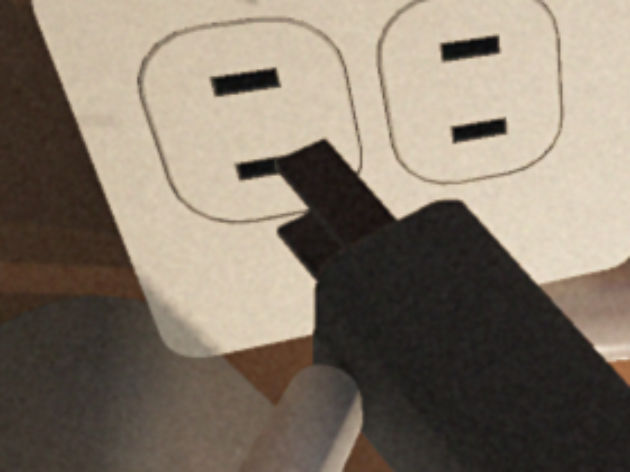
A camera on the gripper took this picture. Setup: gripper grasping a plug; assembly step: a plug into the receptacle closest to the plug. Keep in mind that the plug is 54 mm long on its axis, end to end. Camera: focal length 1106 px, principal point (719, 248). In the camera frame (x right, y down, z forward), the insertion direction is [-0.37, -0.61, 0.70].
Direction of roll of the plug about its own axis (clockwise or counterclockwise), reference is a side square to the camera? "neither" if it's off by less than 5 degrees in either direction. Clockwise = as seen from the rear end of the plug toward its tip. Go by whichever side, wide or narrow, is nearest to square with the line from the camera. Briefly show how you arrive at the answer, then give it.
Across its tip, its midline runs from (274, 197) to (323, 174)
Square to the camera, that would run from (276, 202) to (321, 169)
So it's rolled about 22° clockwise
Answer: clockwise
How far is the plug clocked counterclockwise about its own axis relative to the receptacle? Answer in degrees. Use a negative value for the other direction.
-4
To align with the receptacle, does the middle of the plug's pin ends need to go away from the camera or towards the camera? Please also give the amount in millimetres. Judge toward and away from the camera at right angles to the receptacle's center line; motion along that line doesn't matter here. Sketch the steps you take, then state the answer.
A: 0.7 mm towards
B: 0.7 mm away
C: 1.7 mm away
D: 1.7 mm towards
Tip at (299, 185), receptacle at (257, 125)
Gap along the axis ≈ 16.3 mm
Pushed straight in, it lands at (285, 111)
Its miss has a component of 11.5 px towards the camera
Scale that way ≈ 6.87 px/mm
Offset = 11.5 / 6.87 = 1.7 mm
Answer: C
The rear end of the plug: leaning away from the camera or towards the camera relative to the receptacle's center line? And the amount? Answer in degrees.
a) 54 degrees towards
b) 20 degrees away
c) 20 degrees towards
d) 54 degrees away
b
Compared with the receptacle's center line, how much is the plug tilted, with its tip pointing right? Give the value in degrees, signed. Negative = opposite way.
-25
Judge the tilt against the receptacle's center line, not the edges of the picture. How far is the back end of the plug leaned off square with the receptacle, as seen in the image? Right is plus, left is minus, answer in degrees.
25°
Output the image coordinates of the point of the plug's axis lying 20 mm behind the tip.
(404, 308)
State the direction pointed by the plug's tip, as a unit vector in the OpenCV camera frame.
[-0.68, -0.69, 0.25]
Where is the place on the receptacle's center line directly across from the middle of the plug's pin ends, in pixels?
(268, 201)
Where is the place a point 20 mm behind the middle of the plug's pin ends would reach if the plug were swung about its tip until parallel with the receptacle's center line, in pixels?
(319, 297)
